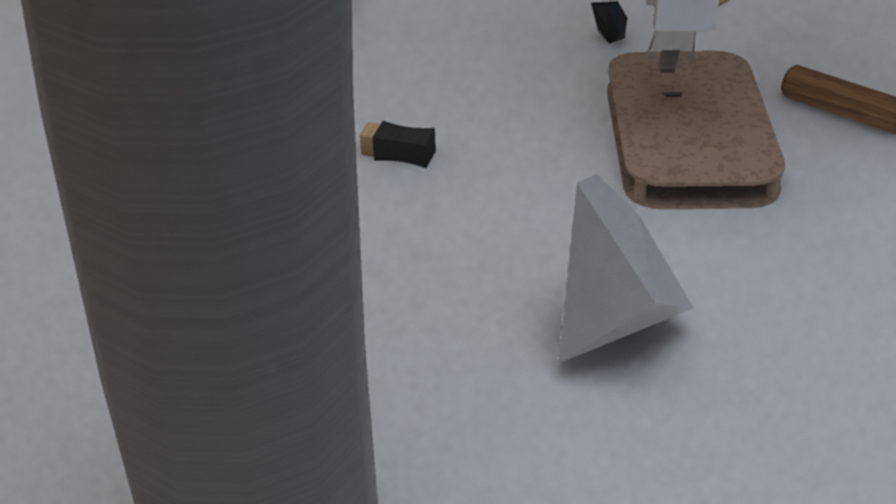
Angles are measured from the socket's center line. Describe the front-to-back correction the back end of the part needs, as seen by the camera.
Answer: Leaning away from the camera
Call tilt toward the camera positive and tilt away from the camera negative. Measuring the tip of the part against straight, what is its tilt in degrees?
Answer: -30°
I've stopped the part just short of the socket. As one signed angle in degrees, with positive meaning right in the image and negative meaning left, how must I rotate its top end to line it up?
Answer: -3°
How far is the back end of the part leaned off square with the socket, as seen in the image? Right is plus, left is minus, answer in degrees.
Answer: 3°
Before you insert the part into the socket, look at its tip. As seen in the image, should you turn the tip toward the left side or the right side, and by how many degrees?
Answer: The right side, 3 degrees
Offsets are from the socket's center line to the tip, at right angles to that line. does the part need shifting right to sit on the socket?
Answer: yes
